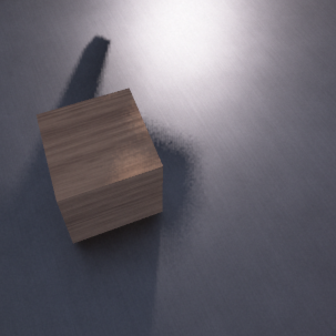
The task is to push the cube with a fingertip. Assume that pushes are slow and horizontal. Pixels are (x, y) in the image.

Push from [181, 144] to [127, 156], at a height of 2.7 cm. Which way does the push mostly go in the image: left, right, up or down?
left

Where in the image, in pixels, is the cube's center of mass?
[101, 164]

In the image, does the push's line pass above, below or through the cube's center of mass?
Through it

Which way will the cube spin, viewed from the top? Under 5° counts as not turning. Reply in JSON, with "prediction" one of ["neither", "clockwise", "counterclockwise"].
{"prediction": "neither"}
